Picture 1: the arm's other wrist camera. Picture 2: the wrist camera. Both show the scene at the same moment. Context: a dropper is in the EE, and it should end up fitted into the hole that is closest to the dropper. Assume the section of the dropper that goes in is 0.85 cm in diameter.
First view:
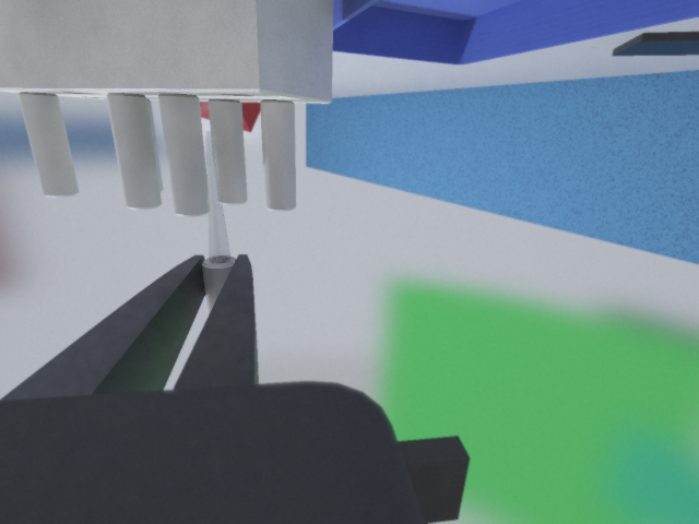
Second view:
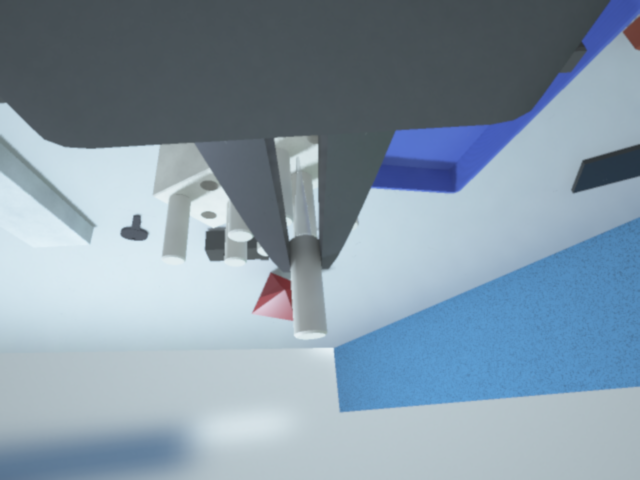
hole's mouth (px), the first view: (237, 95)
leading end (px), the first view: (208, 130)
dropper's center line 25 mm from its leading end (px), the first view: (214, 198)
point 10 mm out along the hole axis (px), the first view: (239, 124)
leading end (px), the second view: (297, 157)
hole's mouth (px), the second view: (317, 136)
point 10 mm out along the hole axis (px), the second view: (318, 150)
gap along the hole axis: 12.5 mm
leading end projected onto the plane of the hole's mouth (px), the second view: (296, 139)
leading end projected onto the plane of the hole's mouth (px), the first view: (204, 93)
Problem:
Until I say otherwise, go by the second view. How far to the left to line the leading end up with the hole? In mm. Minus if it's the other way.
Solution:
-11.7
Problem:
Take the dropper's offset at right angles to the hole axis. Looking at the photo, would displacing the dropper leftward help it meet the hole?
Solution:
No
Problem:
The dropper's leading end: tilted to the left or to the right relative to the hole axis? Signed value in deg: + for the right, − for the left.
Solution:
0
